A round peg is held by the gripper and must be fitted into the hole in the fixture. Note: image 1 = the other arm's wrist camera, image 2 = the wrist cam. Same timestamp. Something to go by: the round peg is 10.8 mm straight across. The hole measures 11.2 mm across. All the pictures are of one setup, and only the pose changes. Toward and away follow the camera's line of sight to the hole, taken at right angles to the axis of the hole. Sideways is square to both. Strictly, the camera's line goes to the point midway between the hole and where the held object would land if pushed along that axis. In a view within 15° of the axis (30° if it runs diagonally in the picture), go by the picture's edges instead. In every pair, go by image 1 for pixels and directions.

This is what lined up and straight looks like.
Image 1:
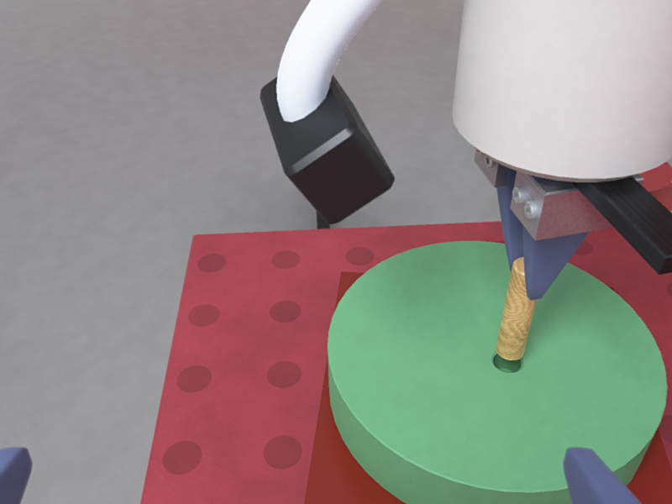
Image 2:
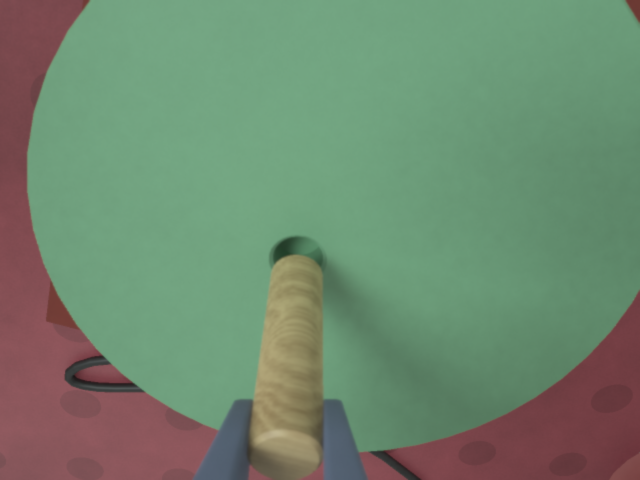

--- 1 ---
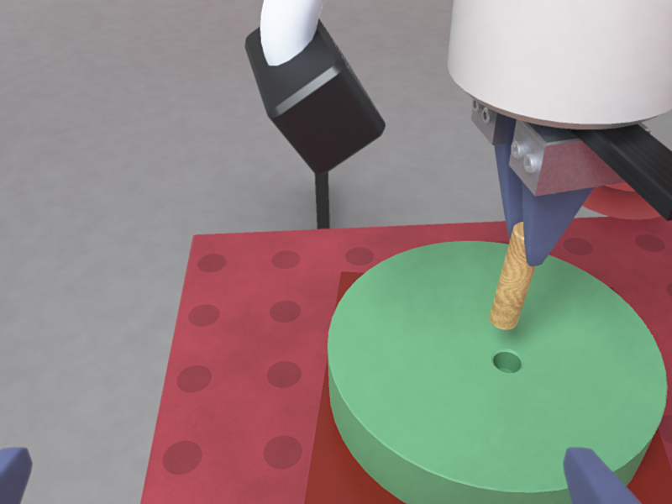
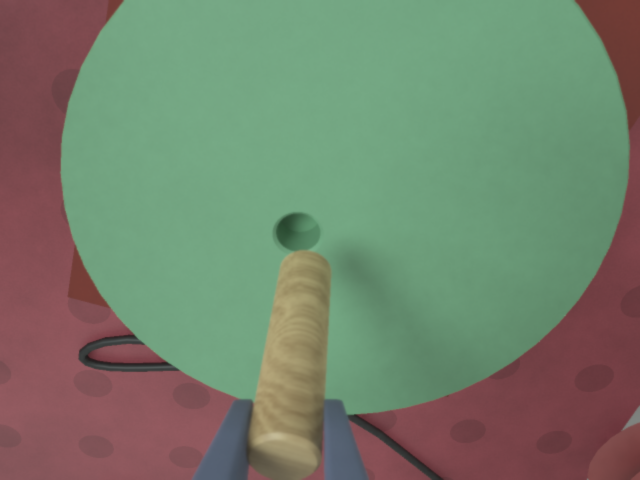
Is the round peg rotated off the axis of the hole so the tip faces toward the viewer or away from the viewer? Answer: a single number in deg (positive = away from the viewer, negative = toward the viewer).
1

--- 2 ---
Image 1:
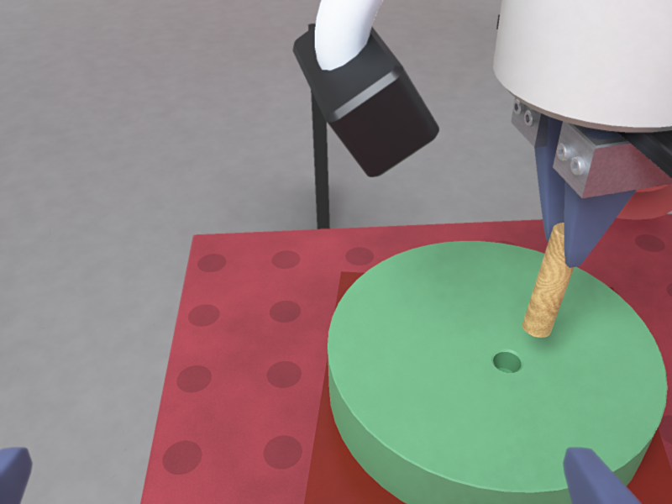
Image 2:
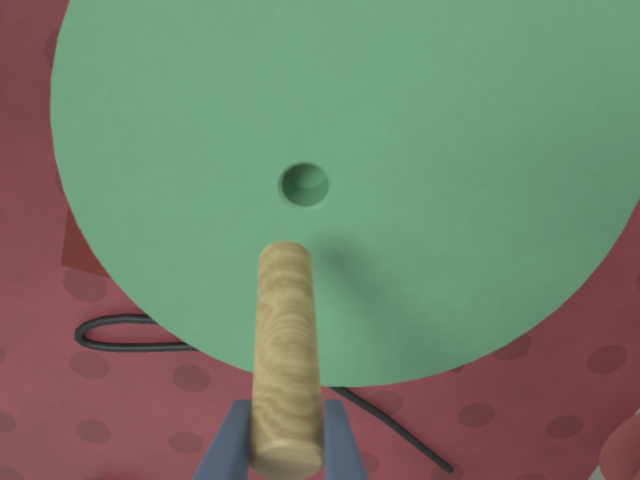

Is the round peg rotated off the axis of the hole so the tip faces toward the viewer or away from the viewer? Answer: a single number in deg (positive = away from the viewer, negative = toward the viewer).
-7

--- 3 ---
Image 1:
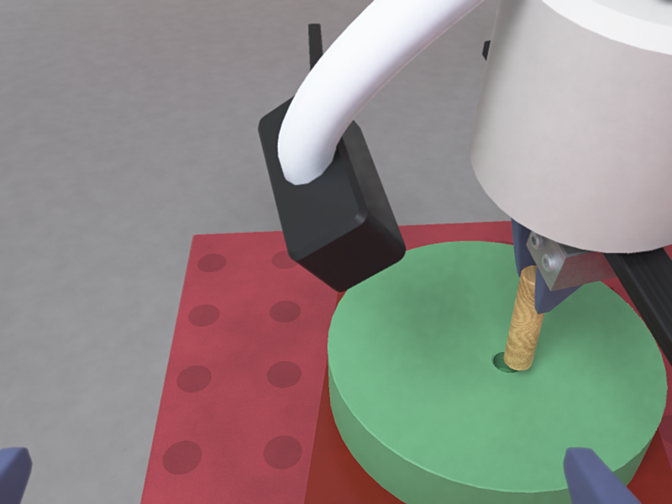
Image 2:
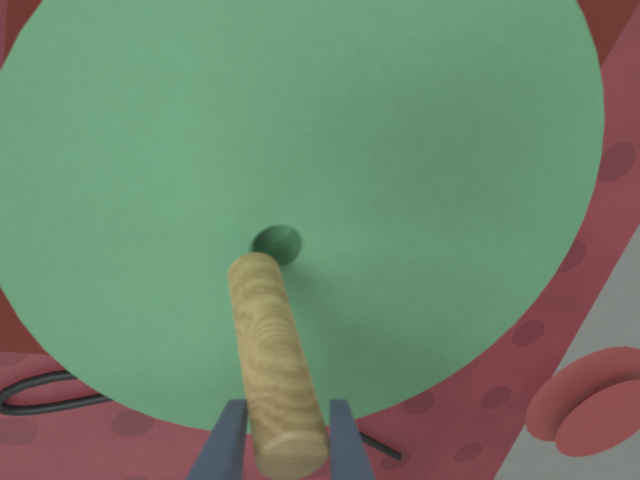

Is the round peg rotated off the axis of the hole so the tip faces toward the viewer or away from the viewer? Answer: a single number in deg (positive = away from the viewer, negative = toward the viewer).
0
